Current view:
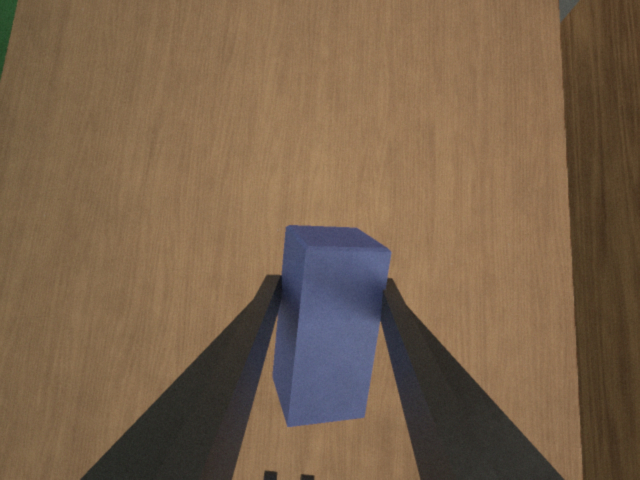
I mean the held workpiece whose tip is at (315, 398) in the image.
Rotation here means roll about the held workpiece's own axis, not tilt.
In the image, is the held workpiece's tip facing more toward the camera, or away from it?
Away
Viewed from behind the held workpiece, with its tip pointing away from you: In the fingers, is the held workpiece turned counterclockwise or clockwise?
Counterclockwise
